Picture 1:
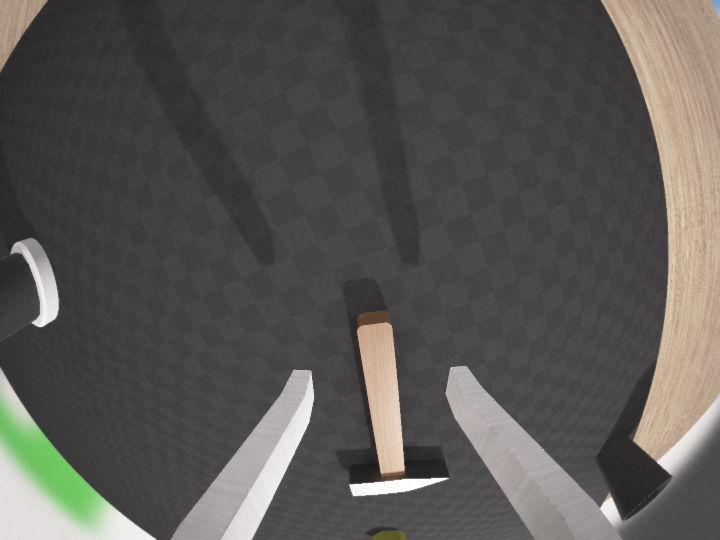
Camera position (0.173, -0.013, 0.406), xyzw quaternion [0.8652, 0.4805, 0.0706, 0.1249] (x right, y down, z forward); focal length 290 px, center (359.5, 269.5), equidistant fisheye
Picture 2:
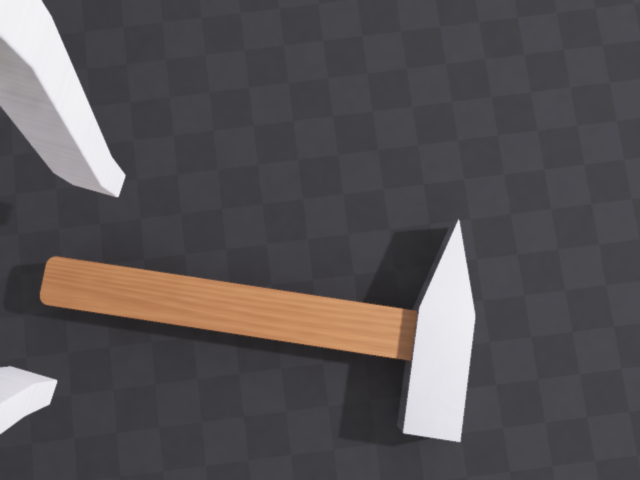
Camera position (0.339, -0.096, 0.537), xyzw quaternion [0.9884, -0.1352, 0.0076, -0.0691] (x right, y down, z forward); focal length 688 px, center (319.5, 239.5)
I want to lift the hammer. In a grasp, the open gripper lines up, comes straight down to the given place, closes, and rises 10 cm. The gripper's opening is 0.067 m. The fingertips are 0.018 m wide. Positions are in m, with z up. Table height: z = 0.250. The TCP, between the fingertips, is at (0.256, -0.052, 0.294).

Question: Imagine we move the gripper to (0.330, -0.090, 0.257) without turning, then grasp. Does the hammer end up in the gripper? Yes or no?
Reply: Yes
